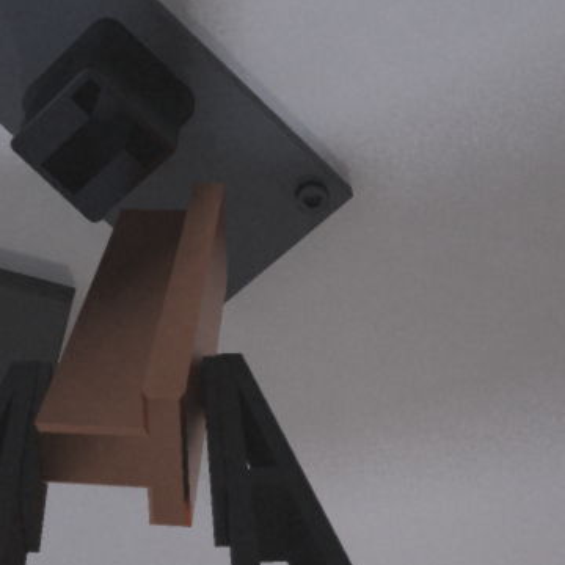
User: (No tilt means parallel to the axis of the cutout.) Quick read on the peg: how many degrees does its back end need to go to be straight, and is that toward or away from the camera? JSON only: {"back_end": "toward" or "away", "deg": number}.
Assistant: {"back_end": "away", "deg": 2}

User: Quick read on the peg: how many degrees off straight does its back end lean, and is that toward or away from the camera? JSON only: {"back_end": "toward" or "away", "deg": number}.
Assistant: {"back_end": "toward", "deg": 2}

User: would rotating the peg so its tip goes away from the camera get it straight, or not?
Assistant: no

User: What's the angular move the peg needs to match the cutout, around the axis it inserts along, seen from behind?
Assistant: 43 degrees counterclockwise

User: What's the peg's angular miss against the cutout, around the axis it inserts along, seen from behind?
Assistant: 43 degrees clockwise

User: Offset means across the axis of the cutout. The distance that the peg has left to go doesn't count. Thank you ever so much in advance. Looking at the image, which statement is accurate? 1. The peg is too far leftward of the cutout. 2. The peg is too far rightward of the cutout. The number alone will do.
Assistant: 2

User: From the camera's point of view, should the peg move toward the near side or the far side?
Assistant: Toward the near side.

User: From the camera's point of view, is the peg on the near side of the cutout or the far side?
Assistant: The far side.

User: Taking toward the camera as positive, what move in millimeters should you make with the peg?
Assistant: 9.3 mm

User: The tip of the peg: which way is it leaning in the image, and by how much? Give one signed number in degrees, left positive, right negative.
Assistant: -3°

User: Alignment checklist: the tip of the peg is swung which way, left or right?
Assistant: right

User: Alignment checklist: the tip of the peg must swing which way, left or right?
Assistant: left
